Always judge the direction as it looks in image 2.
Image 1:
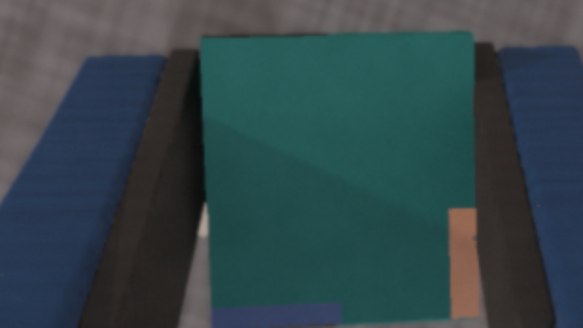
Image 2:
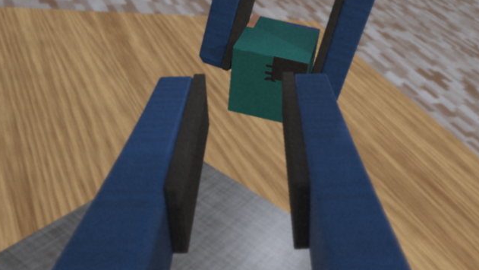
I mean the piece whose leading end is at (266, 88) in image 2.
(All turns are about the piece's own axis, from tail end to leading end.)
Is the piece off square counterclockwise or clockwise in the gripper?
Counterclockwise
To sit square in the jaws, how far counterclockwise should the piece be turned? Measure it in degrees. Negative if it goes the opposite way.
-6
